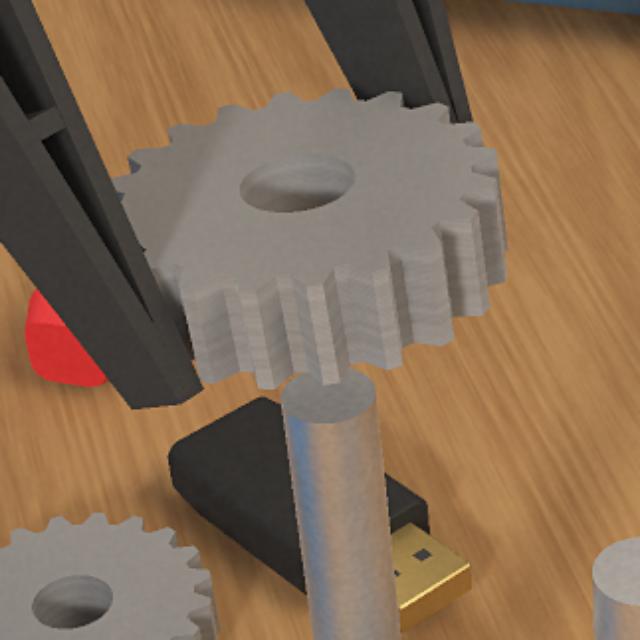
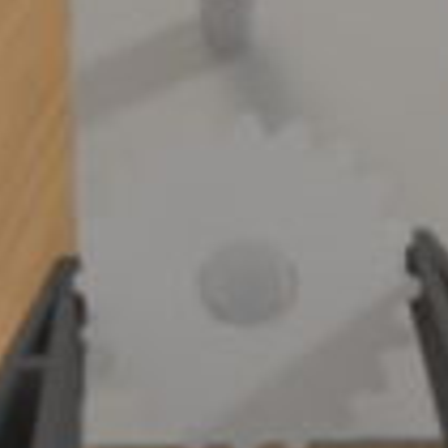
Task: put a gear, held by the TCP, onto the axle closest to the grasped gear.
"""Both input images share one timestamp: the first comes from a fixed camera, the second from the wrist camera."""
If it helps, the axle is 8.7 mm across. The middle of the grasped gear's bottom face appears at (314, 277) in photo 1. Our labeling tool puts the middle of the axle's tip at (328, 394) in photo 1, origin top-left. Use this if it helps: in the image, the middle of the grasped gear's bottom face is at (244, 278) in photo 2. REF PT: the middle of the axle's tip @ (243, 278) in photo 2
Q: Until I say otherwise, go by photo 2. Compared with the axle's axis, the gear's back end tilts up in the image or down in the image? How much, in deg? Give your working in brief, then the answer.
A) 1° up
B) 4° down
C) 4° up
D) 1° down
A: Leading end at (244, 278)
10 mm back along its center line: (247, 285)
If it were straight, that would be at (246, 278)
The difference has a component of 7.4 px down in the image
At about 10.18 px/mm, that's 7.4 / 10.18 = 0.7 mm
Its back end leans asin(0.7 / 10) = 4° that way, so its leading end points up in the image
Answer: B
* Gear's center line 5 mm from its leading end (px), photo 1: (305, 227)
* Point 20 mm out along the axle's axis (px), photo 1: (306, 207)
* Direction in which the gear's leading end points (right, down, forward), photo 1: [0.07, 0.79, 0.61]
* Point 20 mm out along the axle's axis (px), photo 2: (246, 278)
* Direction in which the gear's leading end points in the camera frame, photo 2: [0.03, 0.06, 1.00]
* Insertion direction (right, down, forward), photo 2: [0.03, 0.13, 0.99]
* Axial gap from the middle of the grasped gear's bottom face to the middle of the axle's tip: 12.8 mm
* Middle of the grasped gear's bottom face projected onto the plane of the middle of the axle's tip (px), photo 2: (243, 278)
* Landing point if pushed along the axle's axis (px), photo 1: (328, 394)
